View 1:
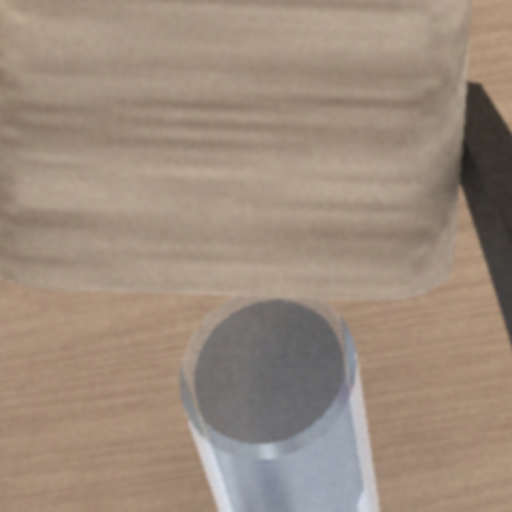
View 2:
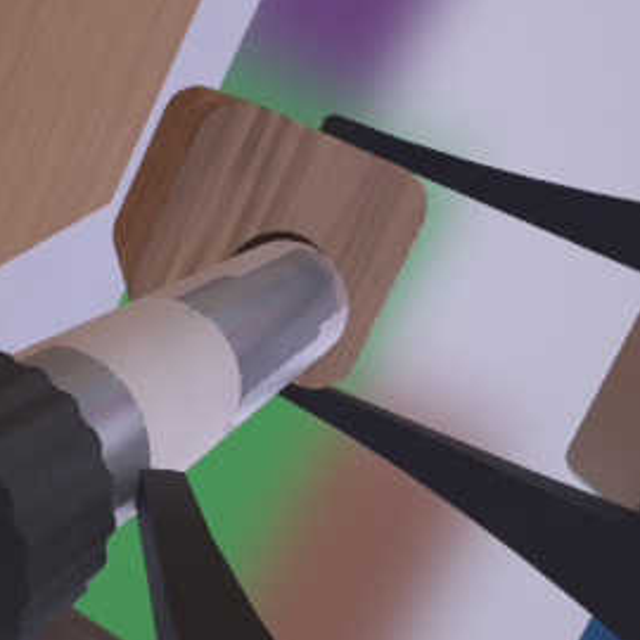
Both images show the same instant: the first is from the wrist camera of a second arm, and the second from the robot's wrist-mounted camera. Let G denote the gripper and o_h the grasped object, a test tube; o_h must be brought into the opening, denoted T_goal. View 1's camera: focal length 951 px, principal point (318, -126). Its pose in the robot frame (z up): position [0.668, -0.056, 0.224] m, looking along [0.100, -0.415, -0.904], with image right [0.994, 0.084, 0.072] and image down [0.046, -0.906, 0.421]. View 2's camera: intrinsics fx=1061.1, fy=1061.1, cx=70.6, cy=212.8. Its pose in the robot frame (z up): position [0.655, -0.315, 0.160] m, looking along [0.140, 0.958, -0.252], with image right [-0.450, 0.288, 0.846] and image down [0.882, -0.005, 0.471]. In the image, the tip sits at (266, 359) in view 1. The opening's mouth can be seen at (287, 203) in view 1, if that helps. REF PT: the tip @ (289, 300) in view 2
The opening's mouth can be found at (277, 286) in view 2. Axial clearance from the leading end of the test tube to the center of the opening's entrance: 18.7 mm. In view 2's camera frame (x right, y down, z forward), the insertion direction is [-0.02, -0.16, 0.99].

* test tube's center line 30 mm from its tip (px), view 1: (298, 494)
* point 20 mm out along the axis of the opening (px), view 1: (277, 389)
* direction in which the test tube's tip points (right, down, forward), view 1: [-0.10, -0.83, -0.54]
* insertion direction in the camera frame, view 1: [0.05, -1.00, -0.08]
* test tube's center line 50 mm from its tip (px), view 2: (159, 380)
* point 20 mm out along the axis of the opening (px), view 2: (304, 316)
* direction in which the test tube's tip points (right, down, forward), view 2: [0.48, -0.12, 0.87]
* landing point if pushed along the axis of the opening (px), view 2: (265, 273)
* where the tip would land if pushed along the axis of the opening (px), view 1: (275, 191)
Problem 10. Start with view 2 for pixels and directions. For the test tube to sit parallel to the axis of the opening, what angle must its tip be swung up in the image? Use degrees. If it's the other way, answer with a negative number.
+2
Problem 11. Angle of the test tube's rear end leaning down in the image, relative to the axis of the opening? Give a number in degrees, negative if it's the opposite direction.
-2
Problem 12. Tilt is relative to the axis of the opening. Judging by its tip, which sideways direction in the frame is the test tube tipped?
Right
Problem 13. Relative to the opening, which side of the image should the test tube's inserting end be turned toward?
Left
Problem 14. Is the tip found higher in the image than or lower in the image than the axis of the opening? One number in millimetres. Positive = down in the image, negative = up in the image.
-2
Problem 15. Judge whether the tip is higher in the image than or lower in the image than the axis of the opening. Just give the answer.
higher
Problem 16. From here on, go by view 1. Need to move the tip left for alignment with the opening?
no
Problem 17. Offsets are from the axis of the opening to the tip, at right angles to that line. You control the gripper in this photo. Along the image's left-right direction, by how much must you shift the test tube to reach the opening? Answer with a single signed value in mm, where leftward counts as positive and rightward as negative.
-1 mm
